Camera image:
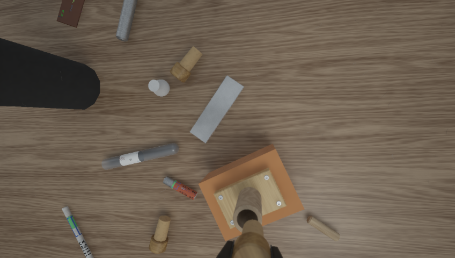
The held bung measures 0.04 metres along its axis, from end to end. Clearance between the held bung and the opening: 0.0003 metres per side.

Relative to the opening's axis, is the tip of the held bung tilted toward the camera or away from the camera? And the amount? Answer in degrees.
2° away
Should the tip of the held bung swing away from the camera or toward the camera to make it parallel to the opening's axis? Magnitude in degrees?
2° toward
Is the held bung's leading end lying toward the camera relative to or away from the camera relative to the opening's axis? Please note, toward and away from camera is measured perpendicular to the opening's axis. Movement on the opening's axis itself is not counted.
away
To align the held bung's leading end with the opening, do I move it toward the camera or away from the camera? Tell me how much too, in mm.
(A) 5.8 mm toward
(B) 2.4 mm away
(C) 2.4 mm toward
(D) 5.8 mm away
C
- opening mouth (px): [247, 219]
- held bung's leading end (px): [253, 229]
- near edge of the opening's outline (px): [248, 209]
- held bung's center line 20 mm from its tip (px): [252, 244]
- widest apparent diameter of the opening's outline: 22 px
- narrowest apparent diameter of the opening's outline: 20 px
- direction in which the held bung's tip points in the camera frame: [0.14, 0.00, 0.99]
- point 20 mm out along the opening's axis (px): [245, 233]
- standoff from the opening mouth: 9.2 mm
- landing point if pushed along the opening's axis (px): [253, 223]
